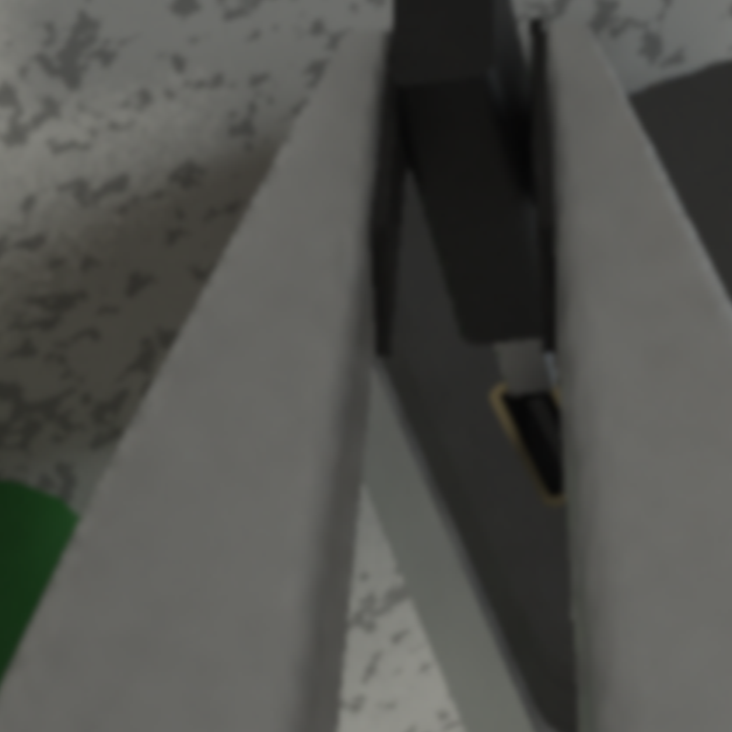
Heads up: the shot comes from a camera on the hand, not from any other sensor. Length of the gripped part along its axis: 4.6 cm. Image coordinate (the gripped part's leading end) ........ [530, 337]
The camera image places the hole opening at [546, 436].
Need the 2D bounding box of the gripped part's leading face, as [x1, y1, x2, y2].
[505, 281, 555, 396]
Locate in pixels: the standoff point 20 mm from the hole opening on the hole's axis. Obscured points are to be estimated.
[546, 303]
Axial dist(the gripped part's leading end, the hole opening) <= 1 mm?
no
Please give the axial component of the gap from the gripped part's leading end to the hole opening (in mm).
11.3 mm
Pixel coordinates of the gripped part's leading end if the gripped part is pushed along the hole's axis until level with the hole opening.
[530, 409]
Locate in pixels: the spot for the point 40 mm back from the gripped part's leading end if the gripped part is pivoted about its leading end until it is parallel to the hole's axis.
[527, 33]
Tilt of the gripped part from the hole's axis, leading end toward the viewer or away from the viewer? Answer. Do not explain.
away
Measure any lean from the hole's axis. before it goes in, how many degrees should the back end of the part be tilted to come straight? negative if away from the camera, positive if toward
-3°
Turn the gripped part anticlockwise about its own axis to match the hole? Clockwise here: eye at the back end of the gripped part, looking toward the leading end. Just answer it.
yes
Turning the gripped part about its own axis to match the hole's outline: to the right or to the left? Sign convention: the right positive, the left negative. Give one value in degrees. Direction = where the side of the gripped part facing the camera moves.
+23
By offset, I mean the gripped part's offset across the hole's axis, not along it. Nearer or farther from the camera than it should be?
farther
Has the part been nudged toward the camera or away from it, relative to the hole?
Away from it
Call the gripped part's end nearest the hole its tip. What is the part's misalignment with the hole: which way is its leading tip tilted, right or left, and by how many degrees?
Right, 9 degrees
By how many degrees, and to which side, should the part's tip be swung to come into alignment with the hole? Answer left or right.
9 degrees, left
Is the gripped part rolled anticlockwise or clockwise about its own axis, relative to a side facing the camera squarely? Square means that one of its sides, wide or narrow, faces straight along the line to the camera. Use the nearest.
clockwise
